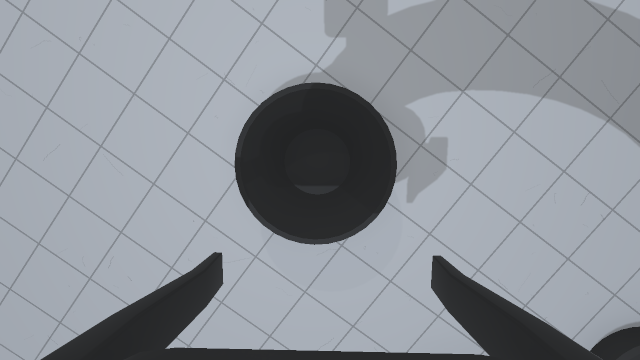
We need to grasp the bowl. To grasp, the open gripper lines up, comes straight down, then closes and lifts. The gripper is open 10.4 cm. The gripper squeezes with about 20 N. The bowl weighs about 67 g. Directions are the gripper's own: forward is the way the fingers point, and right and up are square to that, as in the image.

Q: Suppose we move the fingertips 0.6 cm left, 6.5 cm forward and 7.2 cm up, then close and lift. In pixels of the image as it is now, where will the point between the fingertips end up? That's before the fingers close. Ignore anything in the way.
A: [318, 128]

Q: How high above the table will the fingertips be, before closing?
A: 1.8 cm

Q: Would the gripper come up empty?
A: No
